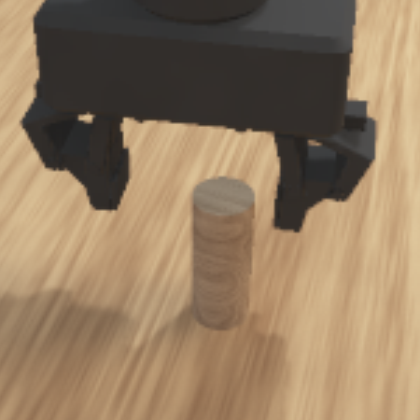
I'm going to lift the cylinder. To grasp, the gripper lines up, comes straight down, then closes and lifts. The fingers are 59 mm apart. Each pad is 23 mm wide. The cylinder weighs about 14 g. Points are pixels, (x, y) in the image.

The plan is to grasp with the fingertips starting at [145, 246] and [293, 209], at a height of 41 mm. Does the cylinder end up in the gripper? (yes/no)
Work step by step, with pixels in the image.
Way in: clear.
The fingers overlap it by 15 mm from their tips.
Width at the pads: 22 mm
Once gripped, the pads press on it head-on.
Weight: about 14 g
Center of mass: [221, 255], 1 mm horizontally from the middle of where it's gripped
The pads can hold that.
Answer: yes
